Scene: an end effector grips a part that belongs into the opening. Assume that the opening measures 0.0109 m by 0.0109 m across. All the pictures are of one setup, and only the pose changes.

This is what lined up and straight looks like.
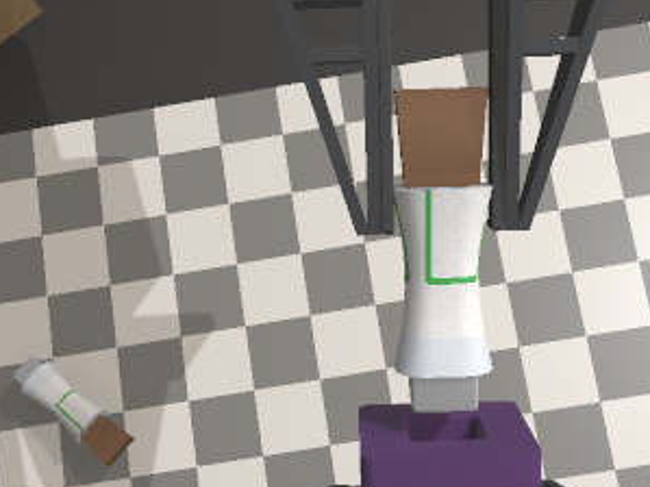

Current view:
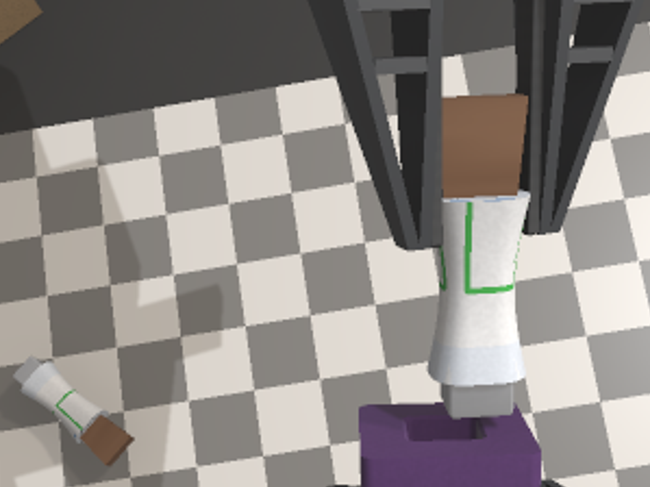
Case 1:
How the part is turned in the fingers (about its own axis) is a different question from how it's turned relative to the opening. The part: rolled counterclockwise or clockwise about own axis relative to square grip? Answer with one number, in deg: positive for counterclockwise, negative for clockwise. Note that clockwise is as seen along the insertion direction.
-18

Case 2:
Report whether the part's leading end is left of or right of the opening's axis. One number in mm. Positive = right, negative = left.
4.9

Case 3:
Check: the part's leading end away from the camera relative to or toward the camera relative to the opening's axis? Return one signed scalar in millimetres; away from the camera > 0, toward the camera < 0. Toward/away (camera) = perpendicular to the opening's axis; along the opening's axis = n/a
2.3

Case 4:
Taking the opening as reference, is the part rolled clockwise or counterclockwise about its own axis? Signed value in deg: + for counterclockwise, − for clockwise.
4

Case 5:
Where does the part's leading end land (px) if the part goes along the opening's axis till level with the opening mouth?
(475, 422)

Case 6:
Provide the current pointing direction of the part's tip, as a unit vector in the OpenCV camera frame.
[0.04, 0.95, 0.31]

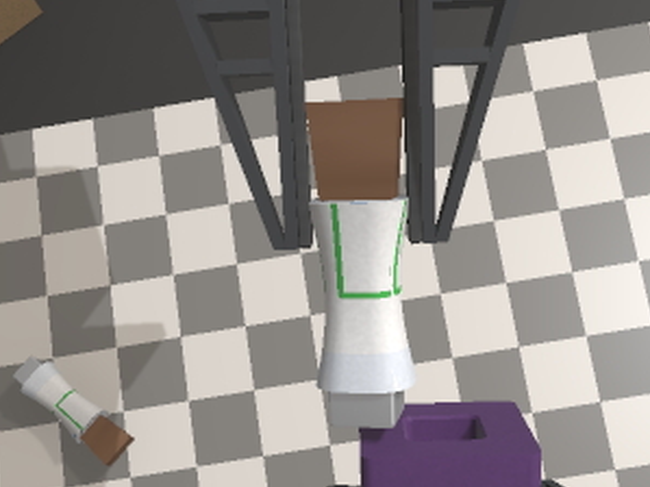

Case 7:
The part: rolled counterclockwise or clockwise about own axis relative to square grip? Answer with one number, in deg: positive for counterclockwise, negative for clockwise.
-12

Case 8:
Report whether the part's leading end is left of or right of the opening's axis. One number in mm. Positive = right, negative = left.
-11.1

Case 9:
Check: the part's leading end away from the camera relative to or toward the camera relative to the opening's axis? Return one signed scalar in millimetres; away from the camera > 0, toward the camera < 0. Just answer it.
-3.3

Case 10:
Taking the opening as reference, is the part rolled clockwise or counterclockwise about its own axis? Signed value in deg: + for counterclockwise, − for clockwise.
-12

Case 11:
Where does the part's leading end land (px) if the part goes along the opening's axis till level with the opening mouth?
(368, 435)

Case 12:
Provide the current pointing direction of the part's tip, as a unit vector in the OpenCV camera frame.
[0.05, 0.97, 0.24]

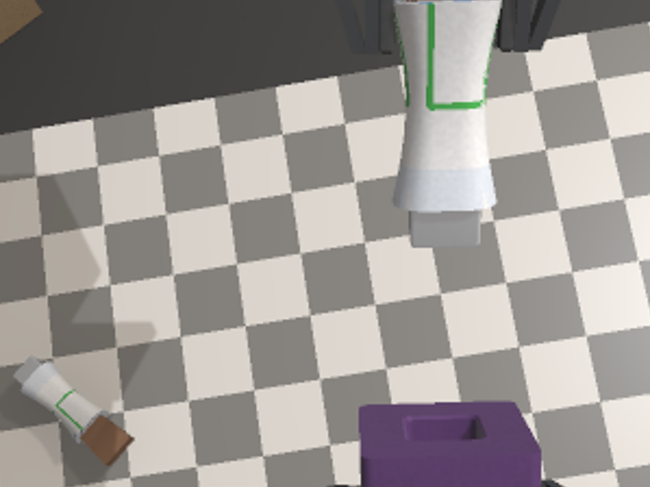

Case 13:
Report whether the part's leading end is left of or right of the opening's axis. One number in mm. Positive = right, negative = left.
0.3

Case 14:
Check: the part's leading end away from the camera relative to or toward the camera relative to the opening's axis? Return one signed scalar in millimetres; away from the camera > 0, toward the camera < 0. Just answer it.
-1.7

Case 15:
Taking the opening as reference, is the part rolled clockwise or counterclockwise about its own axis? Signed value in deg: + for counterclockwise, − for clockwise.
-2

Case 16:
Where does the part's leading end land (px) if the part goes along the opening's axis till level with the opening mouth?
(445, 430)

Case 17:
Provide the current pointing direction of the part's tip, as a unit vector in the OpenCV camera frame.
[0.03, 0.92, 0.39]

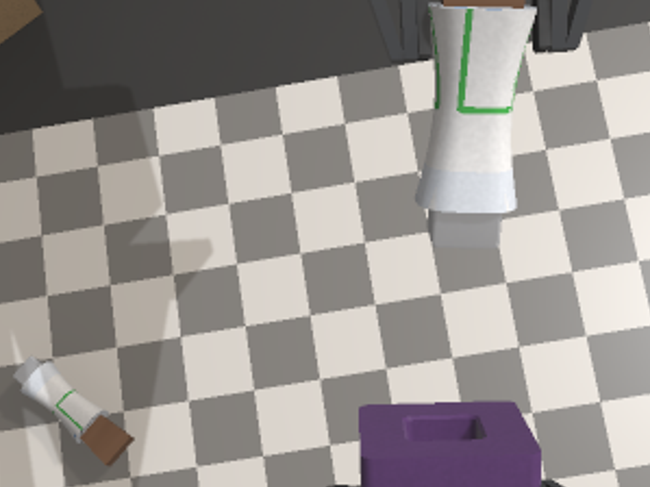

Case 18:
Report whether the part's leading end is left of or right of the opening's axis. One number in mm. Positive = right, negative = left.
2.9

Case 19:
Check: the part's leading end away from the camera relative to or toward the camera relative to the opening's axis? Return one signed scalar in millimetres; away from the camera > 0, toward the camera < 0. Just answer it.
1.8

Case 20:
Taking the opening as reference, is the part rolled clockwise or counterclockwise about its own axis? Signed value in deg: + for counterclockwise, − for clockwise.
0

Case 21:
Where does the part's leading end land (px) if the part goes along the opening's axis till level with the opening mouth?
(462, 423)

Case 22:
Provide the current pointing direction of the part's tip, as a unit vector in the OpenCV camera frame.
[-0.03, 0.92, 0.39]

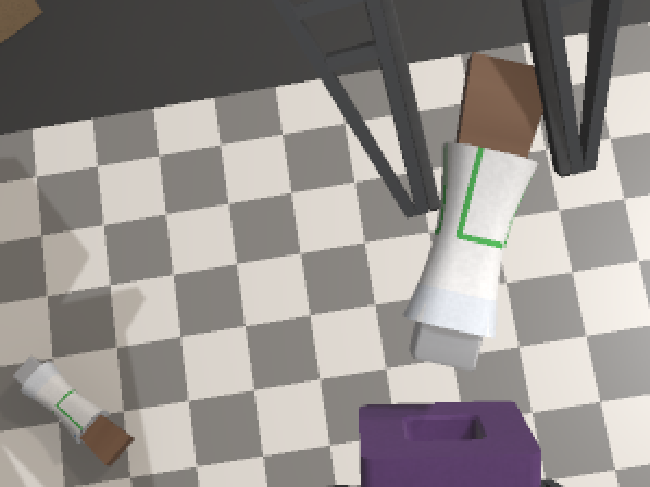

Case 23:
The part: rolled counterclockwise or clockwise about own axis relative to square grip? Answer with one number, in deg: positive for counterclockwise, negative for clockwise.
4

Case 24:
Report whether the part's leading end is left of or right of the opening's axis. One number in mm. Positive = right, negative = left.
-0.3

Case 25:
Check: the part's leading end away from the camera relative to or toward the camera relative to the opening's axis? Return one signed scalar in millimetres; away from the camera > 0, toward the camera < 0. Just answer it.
5.2

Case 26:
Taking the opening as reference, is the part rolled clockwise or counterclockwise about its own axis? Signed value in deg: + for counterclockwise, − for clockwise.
0

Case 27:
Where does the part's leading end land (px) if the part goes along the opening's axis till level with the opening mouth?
(441, 416)

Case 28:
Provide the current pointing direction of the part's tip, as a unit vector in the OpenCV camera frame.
[-0.22, 0.97, 0.11]

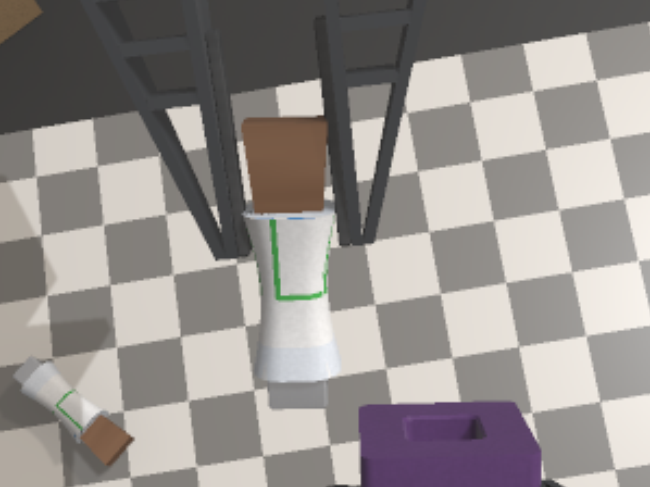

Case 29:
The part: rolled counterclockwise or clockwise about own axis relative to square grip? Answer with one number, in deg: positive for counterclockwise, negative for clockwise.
-1

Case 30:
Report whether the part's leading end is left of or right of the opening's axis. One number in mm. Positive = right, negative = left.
-22.4

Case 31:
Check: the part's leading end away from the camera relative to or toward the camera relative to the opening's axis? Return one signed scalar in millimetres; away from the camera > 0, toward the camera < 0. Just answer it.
15.2

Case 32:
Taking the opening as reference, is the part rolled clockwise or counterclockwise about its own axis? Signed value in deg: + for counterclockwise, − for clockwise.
0

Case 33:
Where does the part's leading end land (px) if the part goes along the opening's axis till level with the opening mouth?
(299, 401)

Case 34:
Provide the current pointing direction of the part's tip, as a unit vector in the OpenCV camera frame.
[0.03, 0.92, 0.39]

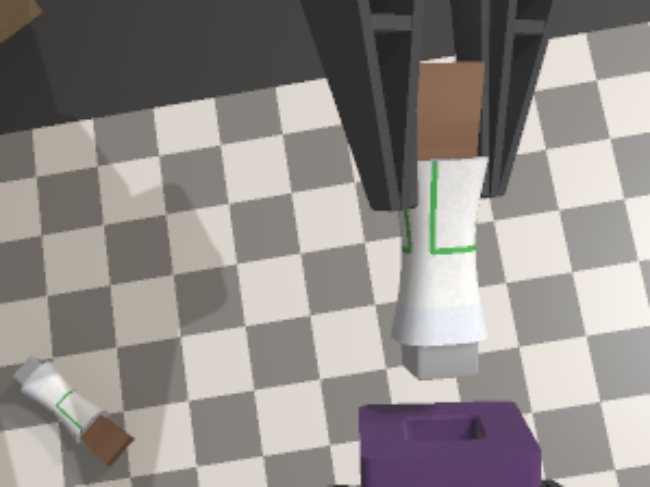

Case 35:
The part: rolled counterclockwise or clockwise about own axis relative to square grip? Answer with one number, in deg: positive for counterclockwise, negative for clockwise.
-30

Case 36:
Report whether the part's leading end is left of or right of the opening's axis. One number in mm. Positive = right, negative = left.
-0.5

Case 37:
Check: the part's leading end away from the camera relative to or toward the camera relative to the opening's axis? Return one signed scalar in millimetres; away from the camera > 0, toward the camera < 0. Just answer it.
5.2

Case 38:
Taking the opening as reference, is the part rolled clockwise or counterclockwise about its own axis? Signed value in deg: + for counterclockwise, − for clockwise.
13

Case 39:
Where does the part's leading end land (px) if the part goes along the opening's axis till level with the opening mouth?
(439, 416)

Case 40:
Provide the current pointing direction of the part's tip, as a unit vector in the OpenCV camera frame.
[0.04, 0.97, 0.24]
